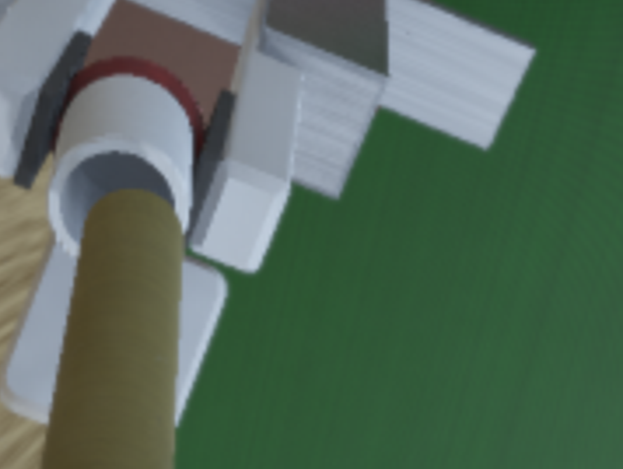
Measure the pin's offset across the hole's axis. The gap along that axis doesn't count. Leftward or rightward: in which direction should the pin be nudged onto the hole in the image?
Leftward
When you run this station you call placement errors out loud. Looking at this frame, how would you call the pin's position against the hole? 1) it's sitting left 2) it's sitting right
2
